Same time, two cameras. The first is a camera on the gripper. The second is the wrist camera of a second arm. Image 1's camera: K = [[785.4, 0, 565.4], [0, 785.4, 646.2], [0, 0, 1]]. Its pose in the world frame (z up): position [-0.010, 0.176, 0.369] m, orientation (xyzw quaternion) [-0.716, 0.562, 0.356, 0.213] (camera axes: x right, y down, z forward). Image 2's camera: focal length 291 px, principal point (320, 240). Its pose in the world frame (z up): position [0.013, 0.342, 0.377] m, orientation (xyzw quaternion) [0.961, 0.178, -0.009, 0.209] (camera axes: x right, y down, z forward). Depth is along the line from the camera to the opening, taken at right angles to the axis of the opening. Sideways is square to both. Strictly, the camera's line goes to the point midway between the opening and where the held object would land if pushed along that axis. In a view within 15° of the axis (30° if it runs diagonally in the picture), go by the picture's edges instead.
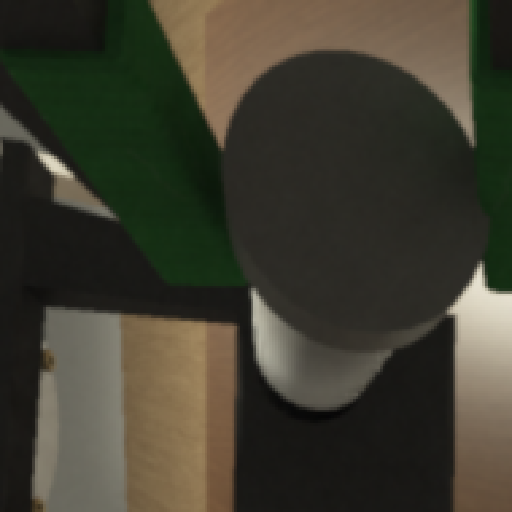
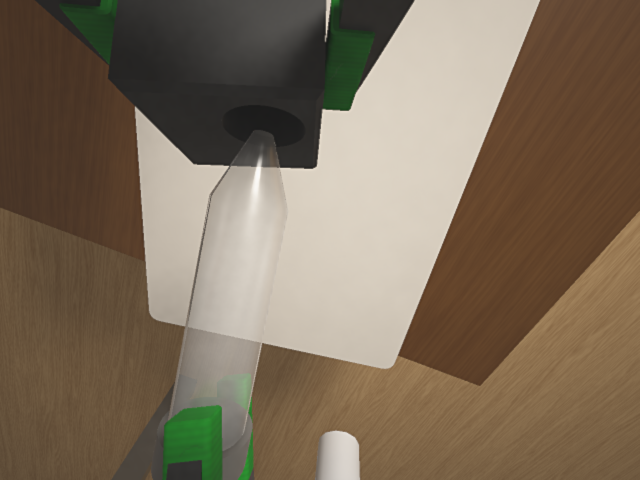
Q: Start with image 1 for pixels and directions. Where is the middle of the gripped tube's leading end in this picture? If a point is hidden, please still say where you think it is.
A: (310, 368)

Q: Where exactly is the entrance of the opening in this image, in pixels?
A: (312, 370)

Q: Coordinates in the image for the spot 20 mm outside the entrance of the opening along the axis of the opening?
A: (295, 326)

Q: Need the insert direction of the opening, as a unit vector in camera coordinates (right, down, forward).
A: [-0.17, 0.03, 0.98]

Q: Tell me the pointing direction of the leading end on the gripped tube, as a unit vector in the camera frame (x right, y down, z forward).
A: [-0.36, -0.15, 0.92]

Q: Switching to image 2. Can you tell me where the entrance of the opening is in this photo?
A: (264, 128)

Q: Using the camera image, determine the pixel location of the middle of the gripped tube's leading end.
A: (263, 133)

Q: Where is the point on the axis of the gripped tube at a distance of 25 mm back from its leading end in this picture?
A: (245, 230)

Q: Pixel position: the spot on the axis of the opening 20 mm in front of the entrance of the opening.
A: (261, 206)

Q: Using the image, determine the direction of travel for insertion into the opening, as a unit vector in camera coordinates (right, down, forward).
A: [0.02, -0.99, 0.13]

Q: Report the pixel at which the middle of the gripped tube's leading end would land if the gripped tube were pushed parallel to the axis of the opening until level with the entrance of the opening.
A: (264, 128)

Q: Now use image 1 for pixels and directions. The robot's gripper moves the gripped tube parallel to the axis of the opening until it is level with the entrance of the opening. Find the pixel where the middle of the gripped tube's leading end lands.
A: (311, 371)

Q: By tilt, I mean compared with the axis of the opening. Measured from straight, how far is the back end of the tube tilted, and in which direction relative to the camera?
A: 14°, toward the camera

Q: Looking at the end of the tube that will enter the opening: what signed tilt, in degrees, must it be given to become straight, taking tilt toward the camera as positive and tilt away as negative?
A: 14°

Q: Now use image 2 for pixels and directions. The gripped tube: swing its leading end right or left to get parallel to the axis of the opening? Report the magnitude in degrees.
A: 8° left

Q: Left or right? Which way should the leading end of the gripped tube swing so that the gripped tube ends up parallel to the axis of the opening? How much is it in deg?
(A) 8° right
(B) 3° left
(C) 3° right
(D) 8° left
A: D
